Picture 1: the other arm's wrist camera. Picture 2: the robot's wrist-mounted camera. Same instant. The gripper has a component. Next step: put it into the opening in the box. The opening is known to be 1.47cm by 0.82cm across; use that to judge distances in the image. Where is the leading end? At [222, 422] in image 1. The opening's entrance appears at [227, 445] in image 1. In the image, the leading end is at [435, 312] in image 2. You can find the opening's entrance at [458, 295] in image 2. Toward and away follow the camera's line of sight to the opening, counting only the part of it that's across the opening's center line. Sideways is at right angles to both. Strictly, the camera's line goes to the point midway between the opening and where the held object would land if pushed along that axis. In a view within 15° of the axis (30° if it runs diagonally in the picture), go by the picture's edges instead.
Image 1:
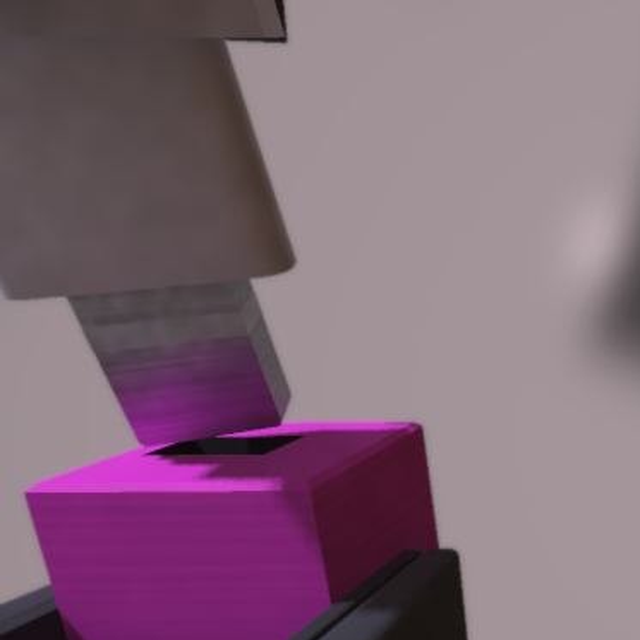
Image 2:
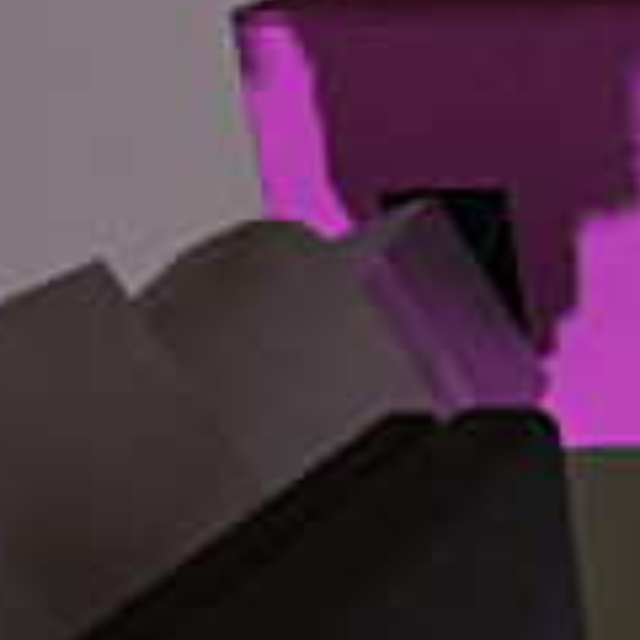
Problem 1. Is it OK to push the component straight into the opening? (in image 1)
No. Tilt the component's rear end 8° to the right and 11° away from the viewer, pivoting on its leading end. Roll it 21° clockwise, as seen from its rear end. Then guide it straight in.
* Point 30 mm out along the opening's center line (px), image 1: [173, 196]
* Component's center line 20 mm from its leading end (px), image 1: [155, 266]
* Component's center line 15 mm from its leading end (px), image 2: [371, 405]
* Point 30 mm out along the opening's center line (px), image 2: [178, 504]
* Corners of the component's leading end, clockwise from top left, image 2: [318, 248], [434, 196], [548, 374], [436, 426]
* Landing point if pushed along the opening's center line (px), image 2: [458, 295]
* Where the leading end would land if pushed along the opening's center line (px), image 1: [227, 445]
